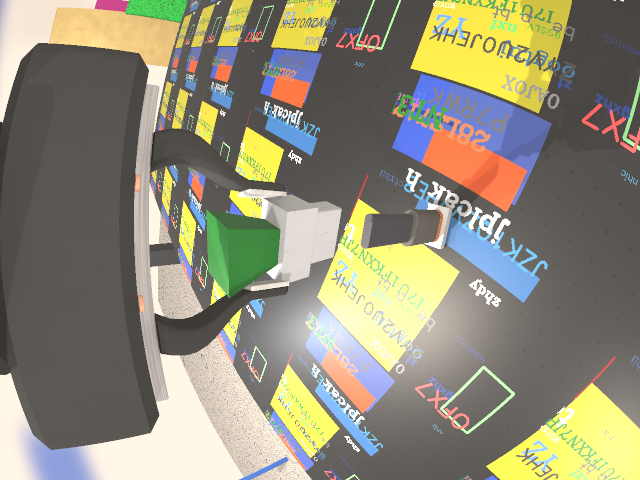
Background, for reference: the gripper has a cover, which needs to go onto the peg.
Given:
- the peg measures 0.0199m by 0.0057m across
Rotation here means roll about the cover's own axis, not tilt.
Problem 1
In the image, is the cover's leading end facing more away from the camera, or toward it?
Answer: Away
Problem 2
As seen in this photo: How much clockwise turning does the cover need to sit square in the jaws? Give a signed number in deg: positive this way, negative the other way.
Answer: -24
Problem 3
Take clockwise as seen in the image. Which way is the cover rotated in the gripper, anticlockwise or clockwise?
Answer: Clockwise
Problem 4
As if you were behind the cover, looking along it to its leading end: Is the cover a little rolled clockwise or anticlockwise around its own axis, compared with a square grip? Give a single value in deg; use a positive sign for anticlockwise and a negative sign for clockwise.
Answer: -24
